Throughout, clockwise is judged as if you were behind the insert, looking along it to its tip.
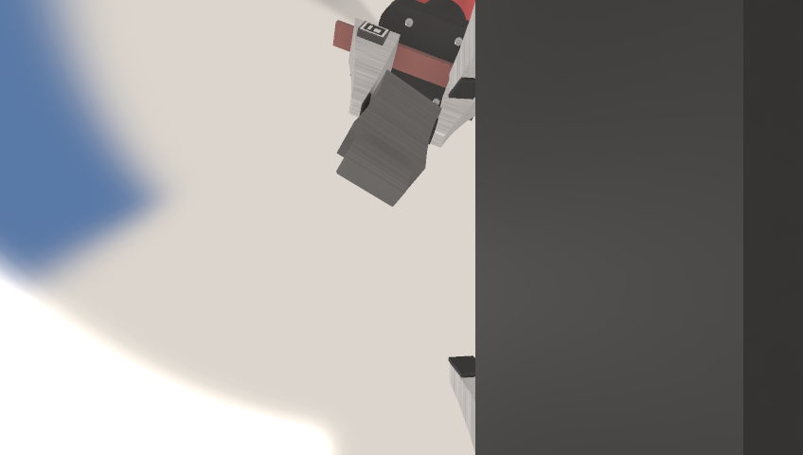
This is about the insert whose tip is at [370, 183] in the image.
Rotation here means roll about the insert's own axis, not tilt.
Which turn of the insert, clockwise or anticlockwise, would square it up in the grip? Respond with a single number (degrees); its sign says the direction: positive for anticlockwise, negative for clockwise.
-15
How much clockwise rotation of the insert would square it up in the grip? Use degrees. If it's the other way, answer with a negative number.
+15
